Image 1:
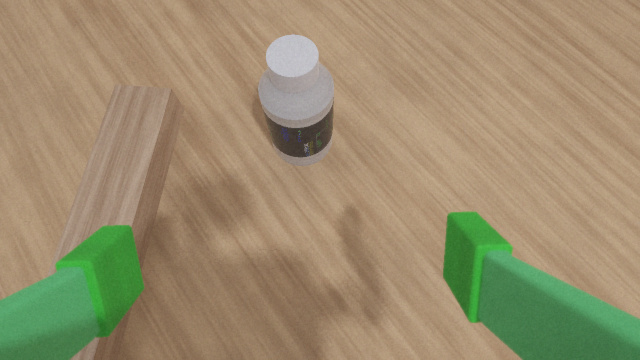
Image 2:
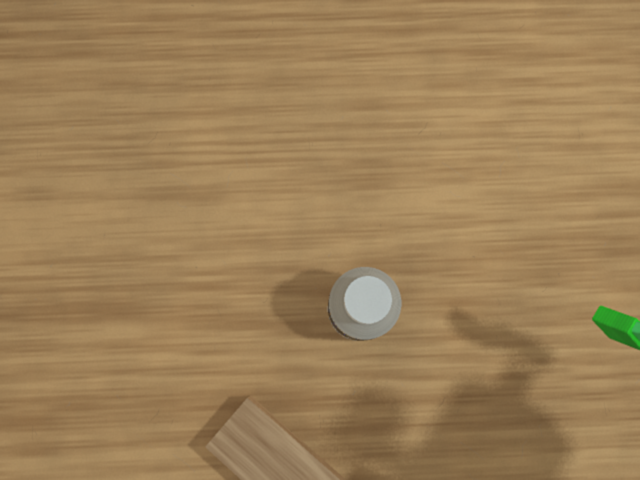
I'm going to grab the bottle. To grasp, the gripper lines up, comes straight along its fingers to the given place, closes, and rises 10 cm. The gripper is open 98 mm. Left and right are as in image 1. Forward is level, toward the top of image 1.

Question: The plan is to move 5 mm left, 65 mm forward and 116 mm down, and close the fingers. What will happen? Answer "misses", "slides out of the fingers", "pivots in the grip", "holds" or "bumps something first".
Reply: misses

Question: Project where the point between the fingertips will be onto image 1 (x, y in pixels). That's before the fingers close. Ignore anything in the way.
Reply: [301, 189]

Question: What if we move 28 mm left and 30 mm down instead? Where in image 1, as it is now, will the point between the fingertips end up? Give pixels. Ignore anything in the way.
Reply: [227, 267]

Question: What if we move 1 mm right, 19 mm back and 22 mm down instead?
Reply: [299, 317]
